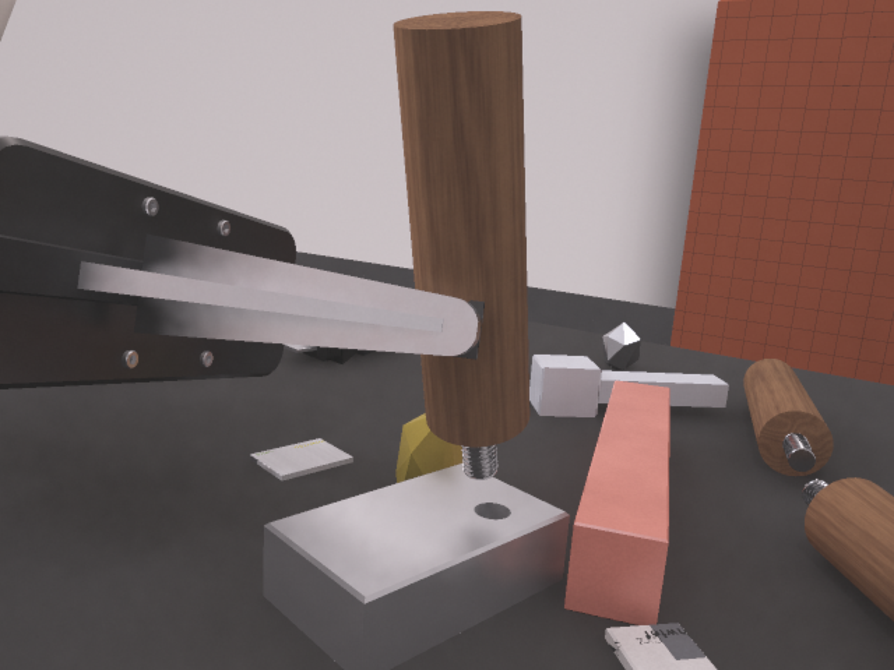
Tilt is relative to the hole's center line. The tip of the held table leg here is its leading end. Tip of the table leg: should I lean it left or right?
Left.
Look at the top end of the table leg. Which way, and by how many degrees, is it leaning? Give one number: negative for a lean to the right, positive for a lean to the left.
+6°
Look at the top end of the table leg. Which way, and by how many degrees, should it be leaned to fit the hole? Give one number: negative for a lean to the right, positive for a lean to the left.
-6°
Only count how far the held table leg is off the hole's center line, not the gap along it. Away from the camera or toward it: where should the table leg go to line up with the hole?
Toward it
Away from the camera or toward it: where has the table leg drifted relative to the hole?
Away from it
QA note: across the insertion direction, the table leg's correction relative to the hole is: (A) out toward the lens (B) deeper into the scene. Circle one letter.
A
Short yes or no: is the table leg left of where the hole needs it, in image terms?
Yes
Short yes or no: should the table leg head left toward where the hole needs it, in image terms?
No
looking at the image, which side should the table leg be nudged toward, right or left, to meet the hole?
right
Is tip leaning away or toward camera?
away
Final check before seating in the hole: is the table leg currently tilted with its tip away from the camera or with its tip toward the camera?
It is tilted with its tip 17° away from the camera.
